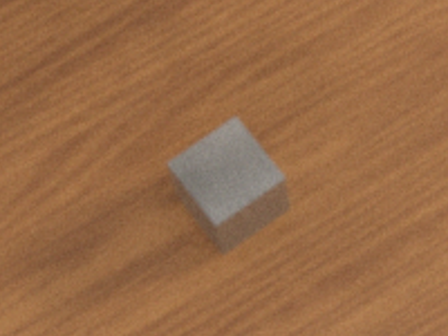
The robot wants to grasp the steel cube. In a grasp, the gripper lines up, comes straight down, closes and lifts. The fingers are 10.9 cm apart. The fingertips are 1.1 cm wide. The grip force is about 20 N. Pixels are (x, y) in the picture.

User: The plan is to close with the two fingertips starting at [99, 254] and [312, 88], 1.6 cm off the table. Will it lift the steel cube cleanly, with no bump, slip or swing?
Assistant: Yes.
